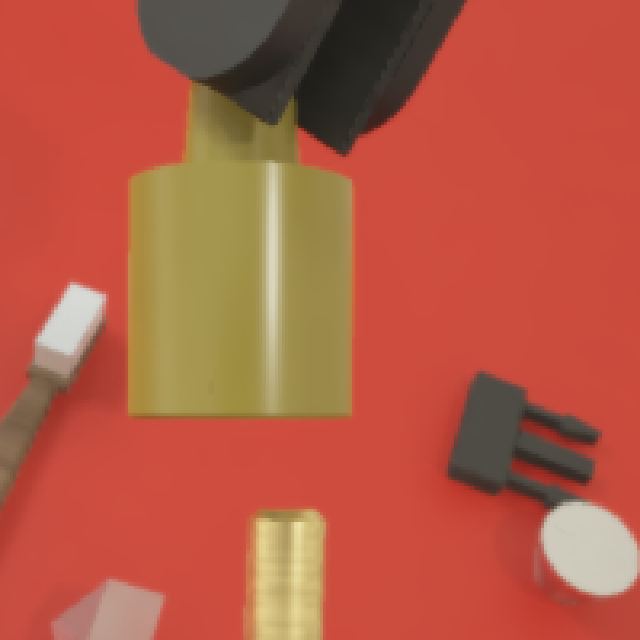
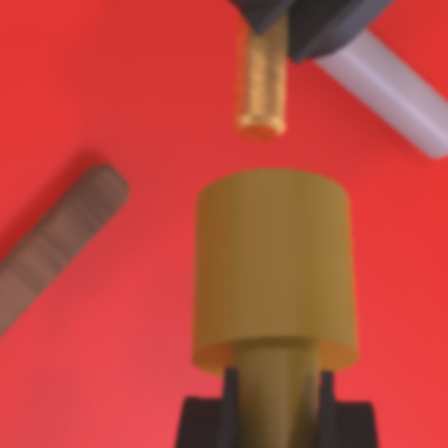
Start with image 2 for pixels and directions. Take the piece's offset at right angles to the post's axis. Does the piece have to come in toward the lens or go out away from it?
in
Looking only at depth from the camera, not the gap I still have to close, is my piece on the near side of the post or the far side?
It's on the far side.
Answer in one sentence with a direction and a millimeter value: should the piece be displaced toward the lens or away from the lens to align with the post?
It should be displaced 3.2 mm toward the lens.
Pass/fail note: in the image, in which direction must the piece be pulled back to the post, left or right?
Left
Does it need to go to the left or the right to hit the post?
left
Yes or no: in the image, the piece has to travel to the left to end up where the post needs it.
Yes
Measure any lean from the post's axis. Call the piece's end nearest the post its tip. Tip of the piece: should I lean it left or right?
Right.
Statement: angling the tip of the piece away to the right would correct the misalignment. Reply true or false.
true
